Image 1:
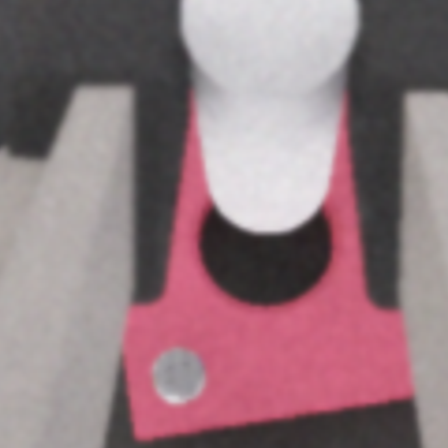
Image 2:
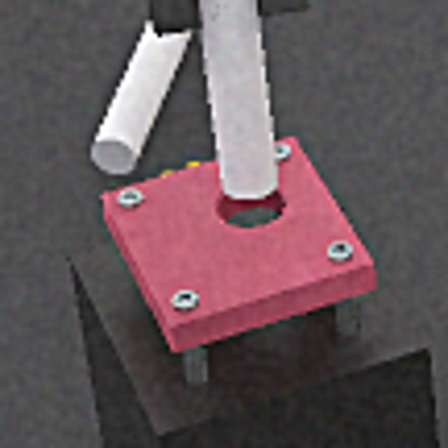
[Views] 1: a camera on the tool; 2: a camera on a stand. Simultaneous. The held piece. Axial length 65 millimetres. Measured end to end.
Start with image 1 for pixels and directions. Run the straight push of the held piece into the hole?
No. Shift the held piece 5 mm toward the bottom of the picture. Then guide it straight in.
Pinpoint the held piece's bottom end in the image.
(268, 171)
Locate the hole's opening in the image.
(265, 236)
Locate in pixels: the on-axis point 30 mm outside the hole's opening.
(266, 189)
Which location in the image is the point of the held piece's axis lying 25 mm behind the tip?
(268, 123)
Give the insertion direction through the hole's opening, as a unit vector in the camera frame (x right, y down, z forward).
[0.04, 0.28, 0.96]
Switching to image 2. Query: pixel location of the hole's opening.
(251, 203)
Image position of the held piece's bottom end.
(250, 181)
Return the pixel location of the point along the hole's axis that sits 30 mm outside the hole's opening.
(237, 96)
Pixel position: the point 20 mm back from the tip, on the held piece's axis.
(240, 109)
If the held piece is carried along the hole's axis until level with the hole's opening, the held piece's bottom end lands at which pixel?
(255, 218)
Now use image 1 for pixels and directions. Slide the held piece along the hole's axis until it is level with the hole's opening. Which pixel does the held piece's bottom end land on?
(267, 188)
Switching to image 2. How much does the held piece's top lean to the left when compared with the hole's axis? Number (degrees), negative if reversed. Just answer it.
0
